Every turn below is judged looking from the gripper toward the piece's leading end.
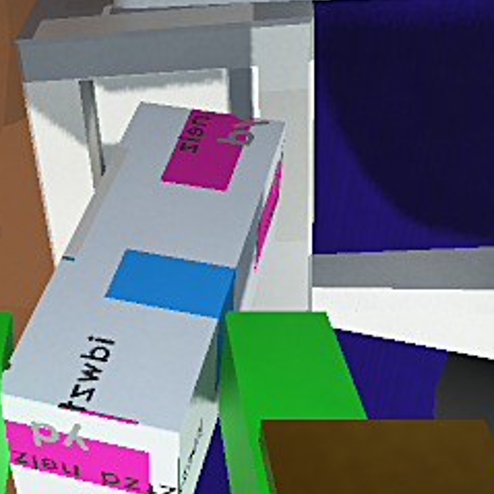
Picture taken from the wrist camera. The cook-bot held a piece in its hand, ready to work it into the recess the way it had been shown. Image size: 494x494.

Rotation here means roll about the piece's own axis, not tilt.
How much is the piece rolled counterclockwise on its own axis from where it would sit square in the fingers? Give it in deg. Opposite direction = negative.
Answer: 3.0
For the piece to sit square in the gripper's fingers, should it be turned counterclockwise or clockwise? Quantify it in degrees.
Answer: Clockwise, 3.0°
